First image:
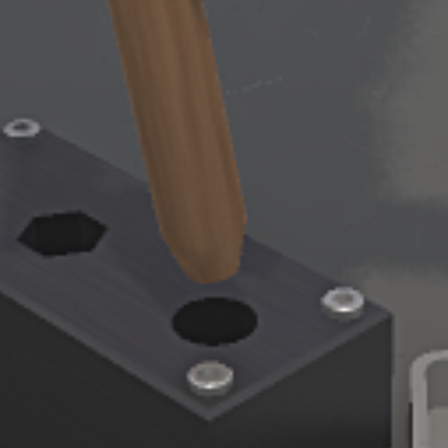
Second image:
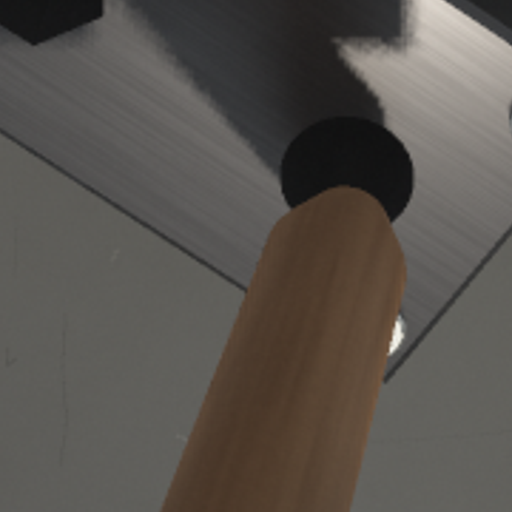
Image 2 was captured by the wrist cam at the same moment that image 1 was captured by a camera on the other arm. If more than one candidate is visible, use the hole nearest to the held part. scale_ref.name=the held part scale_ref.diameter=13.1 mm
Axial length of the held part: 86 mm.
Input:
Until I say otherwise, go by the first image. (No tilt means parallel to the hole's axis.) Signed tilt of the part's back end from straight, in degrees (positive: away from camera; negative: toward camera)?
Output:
+3°

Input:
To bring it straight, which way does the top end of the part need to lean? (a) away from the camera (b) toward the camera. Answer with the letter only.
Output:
b

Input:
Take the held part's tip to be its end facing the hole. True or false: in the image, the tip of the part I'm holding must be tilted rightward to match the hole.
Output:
False

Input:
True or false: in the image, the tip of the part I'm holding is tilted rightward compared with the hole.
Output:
True

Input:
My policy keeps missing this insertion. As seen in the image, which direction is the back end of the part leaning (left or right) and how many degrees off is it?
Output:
Left, 9 degrees
